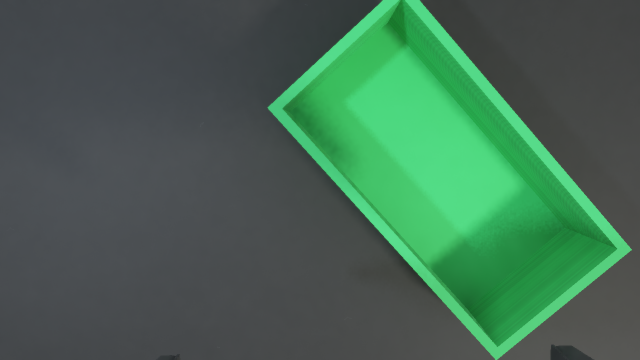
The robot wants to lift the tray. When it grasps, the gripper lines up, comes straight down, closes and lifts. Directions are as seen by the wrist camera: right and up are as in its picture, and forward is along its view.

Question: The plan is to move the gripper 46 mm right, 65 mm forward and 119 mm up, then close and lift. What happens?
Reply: It slips out of the fingers as they lift.

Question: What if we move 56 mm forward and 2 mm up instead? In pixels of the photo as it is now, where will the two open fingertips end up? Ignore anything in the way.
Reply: (222, 304) and (480, 297)
